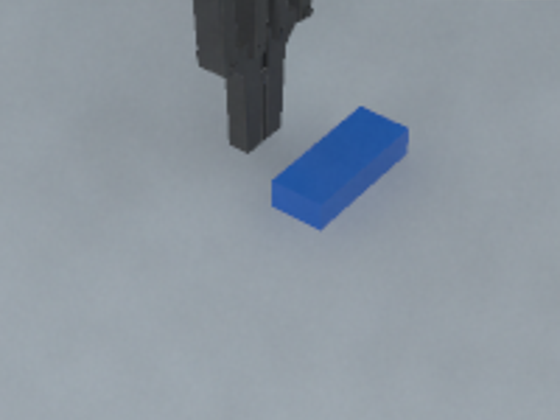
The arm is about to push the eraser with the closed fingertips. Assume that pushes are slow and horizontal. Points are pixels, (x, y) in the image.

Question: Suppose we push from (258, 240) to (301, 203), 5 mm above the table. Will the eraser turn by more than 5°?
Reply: No.
